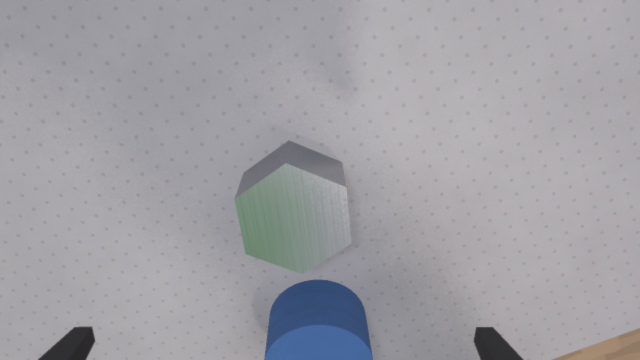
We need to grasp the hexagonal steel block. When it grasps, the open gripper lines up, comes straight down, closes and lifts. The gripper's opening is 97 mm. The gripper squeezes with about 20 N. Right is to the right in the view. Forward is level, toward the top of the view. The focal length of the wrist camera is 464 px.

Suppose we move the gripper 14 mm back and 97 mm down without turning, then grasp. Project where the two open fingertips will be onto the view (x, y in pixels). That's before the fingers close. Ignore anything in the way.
[189, 208] and [401, 210]

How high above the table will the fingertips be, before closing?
19 mm

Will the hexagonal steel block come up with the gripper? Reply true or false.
true

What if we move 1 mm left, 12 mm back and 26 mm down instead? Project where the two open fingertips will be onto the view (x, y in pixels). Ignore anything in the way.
[133, 305] and [441, 306]
